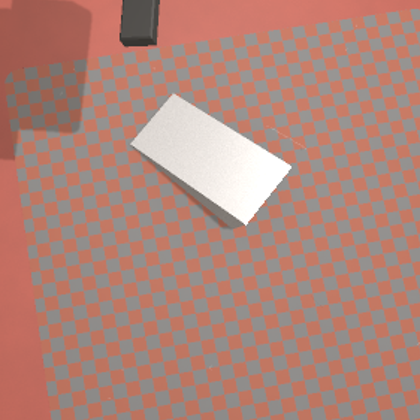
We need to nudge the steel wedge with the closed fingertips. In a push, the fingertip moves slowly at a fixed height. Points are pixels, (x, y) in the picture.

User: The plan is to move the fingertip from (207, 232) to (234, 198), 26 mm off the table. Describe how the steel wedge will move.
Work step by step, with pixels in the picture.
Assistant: In the picture, it goes mostly up.
The center of mass is at (220, 169). Projected to the push's height, it's at (224, 165).
The push's line passes right of the center of mass.
Pushing up, right of the center of mass, turns it counterclockwise.
Answer: It slides, and turns counterclockwise by about 15° (seen from above).
